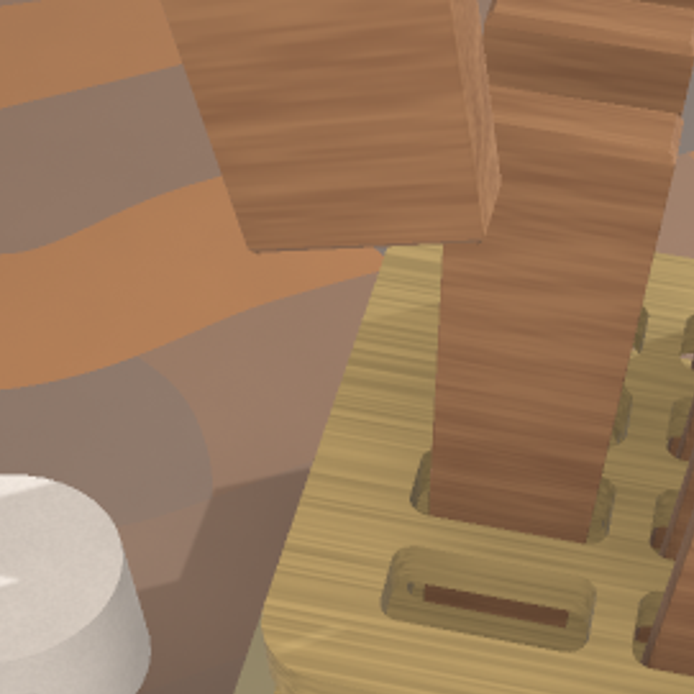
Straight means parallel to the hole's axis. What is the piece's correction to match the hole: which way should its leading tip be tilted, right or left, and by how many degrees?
Left, 13 degrees
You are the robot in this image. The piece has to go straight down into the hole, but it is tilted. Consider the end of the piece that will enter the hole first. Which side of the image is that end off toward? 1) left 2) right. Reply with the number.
2
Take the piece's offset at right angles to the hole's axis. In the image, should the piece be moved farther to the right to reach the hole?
Yes
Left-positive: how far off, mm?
15.2 mm
